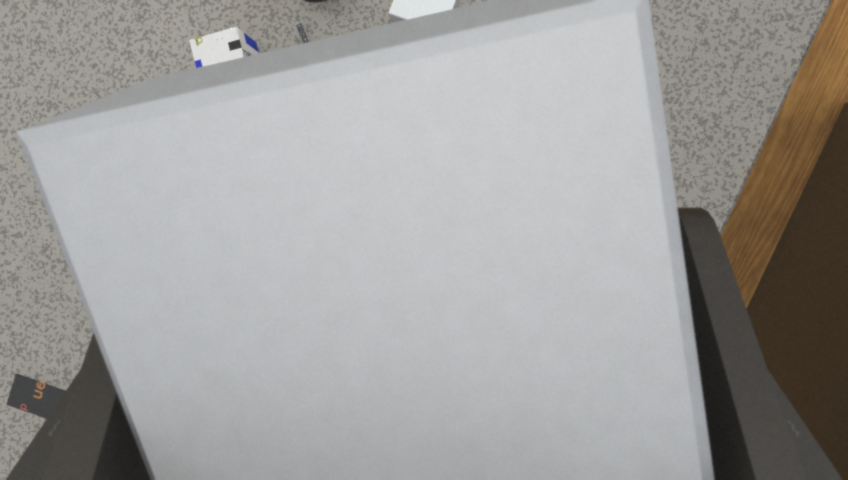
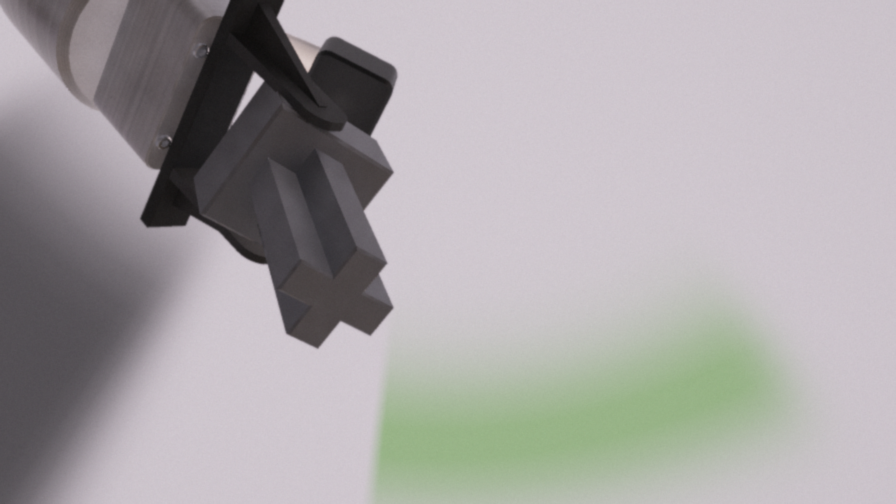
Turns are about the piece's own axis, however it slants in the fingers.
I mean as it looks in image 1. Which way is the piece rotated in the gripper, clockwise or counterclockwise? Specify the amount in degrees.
13° counterclockwise

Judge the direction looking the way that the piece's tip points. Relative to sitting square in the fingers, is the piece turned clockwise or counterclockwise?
Counterclockwise

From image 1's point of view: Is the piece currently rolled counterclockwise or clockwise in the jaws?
Counterclockwise
